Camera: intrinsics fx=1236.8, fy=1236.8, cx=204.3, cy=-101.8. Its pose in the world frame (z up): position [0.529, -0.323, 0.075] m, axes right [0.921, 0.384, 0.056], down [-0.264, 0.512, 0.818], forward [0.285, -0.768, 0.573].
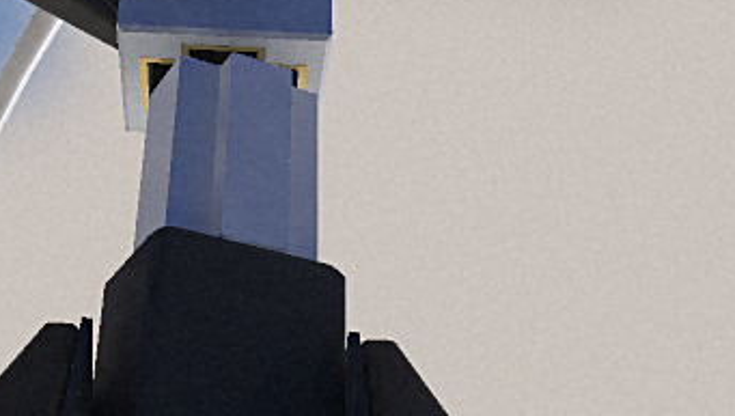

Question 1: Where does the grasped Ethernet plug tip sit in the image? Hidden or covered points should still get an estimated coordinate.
[233, 93]
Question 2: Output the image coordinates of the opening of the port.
[222, 89]
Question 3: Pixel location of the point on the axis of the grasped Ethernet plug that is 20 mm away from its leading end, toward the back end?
[219, 344]
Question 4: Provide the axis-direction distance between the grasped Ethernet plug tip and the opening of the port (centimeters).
0.16 cm
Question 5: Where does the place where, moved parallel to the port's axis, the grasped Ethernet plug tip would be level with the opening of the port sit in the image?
[233, 75]
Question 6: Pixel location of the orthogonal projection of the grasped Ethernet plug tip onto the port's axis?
[221, 106]
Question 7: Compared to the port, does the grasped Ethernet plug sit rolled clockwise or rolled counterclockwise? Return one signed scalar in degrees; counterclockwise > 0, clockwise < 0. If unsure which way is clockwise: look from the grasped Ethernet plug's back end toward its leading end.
-22
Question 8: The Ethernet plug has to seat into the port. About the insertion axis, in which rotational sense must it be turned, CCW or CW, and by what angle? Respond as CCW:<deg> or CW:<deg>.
CCW:22
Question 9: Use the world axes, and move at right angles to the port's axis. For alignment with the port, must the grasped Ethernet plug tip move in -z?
no
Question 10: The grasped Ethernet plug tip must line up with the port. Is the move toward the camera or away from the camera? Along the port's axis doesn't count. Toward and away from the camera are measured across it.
away
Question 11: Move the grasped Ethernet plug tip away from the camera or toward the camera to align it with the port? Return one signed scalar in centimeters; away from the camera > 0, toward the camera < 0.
0.21
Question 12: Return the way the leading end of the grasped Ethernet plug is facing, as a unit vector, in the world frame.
[0.44, -0.86, -0.24]
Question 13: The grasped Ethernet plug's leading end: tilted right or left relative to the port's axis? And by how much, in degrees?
right, 1 degree
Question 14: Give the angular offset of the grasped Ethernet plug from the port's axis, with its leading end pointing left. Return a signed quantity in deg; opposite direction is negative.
-1
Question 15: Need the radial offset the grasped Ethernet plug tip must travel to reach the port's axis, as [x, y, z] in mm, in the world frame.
[-0.7, -0.9, 2.0]
